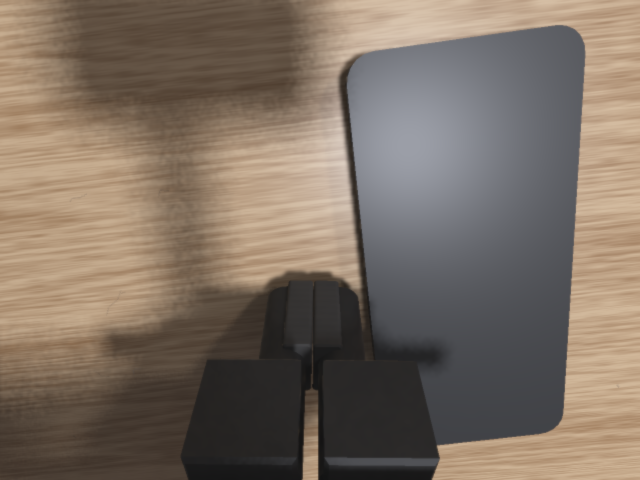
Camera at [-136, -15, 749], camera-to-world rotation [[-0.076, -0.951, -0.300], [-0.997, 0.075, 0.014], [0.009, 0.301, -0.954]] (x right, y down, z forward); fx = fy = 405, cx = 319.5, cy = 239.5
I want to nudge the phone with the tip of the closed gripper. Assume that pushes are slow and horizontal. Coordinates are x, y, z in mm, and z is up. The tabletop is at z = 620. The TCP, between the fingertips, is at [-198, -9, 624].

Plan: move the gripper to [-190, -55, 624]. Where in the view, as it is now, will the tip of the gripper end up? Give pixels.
[449, 271]

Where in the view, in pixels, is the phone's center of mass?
[464, 266]

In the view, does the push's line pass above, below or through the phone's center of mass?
Through it

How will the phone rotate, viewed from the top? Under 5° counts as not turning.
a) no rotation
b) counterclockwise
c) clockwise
a

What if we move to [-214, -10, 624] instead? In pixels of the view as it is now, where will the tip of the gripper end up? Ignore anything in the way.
[319, 344]

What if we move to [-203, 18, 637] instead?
[228, 344]
